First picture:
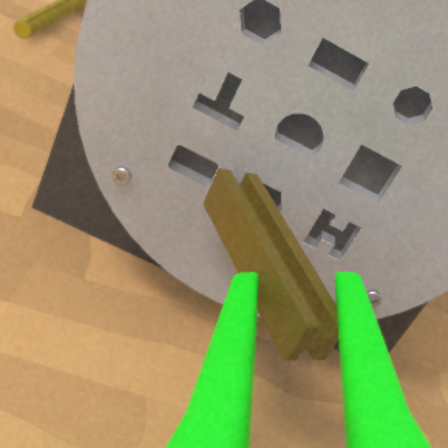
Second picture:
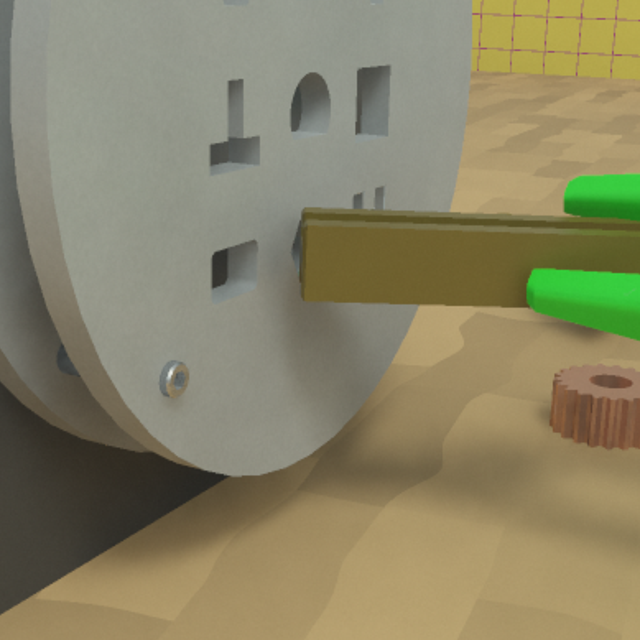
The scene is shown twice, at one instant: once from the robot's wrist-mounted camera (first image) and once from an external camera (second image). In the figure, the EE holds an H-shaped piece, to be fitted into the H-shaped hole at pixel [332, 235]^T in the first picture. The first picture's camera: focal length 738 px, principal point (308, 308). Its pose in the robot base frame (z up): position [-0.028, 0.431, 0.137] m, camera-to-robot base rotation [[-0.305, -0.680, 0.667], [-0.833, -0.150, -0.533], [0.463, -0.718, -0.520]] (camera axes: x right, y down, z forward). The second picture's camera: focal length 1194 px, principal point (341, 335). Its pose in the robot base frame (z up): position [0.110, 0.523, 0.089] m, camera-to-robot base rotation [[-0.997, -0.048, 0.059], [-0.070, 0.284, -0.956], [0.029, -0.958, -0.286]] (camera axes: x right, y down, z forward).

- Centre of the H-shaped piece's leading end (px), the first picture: (229, 187)
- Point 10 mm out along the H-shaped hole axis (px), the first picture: (330, 253)
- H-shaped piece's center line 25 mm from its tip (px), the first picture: (265, 251)
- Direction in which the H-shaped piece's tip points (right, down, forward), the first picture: [-0.40, -0.71, 0.58]
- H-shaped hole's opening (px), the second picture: (368, 224)
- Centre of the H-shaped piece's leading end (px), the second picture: (301, 253)
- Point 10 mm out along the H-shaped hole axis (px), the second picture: (421, 232)
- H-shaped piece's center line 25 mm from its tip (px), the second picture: (468, 258)
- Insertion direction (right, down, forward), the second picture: [-0.88, -0.16, 0.45]
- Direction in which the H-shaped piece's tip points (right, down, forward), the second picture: [-1.00, -0.03, -0.08]
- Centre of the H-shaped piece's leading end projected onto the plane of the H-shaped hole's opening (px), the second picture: (274, 249)
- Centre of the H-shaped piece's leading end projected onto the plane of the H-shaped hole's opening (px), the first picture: (232, 180)

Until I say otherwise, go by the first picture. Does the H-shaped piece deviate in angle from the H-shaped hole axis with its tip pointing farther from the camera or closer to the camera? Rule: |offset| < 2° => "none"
Closer

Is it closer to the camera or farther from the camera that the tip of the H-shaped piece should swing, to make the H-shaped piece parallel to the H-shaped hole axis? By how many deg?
10.5° farther

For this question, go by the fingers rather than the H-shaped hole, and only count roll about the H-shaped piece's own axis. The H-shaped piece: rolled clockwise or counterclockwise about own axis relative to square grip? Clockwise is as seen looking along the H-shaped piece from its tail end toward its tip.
Clockwise

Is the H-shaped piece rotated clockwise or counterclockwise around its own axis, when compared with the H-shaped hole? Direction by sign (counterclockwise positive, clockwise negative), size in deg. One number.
2.3

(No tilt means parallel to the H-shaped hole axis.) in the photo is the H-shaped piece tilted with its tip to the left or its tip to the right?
left

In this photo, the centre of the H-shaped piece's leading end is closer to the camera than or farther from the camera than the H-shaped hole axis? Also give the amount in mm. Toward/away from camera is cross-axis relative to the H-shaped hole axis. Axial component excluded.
9.3 mm closer

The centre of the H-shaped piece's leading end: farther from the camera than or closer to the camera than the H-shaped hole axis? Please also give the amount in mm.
9.3 mm closer

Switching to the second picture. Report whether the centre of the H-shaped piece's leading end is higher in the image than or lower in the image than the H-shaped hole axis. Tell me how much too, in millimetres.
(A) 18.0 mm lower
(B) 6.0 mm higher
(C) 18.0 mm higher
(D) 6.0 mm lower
D

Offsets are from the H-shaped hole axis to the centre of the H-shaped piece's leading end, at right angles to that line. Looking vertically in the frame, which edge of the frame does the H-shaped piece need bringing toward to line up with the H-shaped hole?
The top edge

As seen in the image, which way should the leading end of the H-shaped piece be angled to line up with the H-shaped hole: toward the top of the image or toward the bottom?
top
